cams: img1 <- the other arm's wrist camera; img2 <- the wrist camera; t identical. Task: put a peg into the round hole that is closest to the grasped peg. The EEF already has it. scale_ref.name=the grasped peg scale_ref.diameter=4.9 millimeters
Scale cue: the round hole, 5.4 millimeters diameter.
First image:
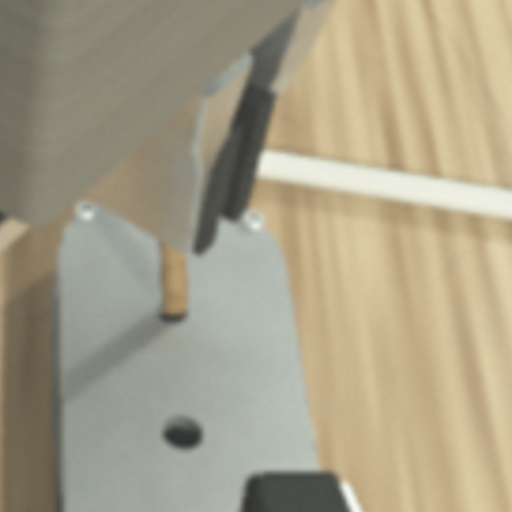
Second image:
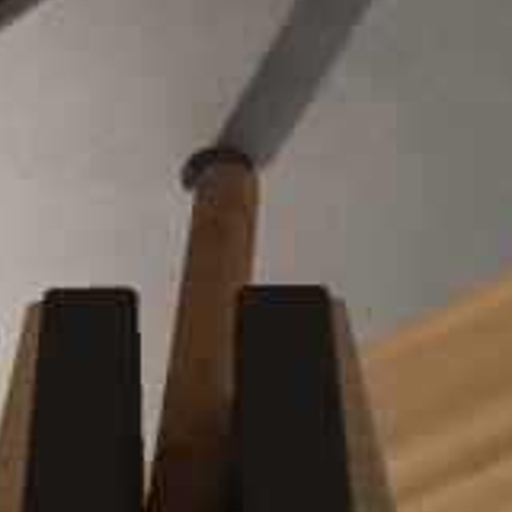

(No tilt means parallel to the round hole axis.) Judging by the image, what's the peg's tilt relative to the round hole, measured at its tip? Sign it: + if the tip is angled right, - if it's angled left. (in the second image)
5°
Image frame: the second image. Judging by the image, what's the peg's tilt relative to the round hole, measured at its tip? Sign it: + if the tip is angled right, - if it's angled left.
5°
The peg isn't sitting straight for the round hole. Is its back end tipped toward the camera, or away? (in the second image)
Toward
